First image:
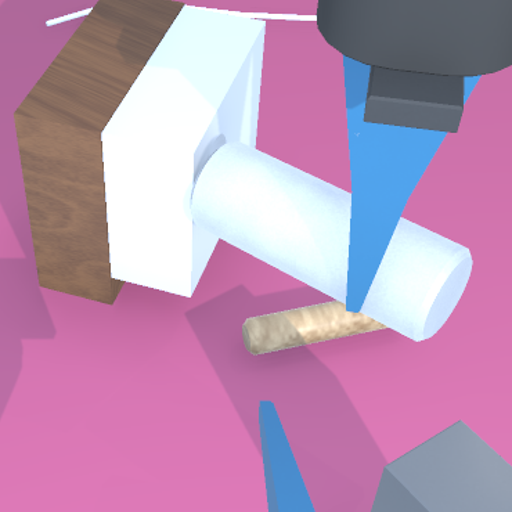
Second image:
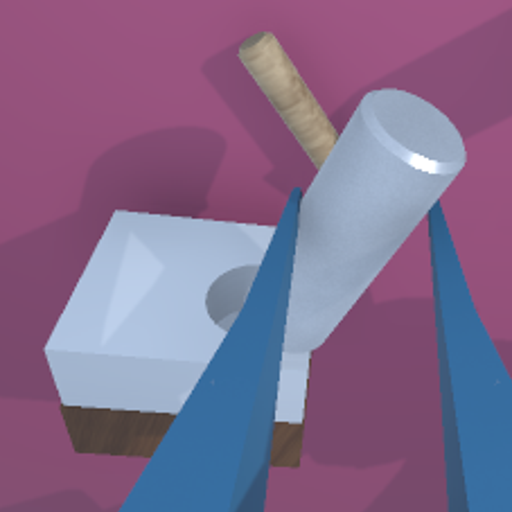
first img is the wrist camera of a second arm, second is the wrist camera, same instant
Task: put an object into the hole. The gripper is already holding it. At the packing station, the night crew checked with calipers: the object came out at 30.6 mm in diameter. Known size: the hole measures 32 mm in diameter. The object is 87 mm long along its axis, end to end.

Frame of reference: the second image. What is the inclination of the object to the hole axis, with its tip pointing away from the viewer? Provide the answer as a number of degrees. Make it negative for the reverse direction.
4

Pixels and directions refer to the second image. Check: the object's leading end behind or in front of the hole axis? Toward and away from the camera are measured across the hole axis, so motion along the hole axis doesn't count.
In front

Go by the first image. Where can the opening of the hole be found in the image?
(212, 180)

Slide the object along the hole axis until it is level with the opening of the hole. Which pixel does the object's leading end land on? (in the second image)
(285, 324)

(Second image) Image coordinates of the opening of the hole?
(253, 298)

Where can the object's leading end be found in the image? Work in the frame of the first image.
(215, 183)

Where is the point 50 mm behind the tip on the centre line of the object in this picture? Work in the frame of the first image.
(342, 246)

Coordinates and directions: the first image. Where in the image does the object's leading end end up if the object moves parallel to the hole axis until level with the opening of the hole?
(201, 179)

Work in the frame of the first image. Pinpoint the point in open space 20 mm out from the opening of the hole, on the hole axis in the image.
(267, 192)

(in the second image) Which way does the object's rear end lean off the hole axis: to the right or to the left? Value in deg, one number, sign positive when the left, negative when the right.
-20

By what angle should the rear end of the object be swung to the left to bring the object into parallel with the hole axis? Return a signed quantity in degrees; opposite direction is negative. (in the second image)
20

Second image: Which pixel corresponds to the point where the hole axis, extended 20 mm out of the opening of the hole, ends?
(253, 258)

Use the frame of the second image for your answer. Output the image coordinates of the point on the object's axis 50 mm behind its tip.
(353, 218)

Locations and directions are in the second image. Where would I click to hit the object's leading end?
(286, 315)

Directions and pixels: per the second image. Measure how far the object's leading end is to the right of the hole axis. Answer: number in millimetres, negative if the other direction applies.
11.1
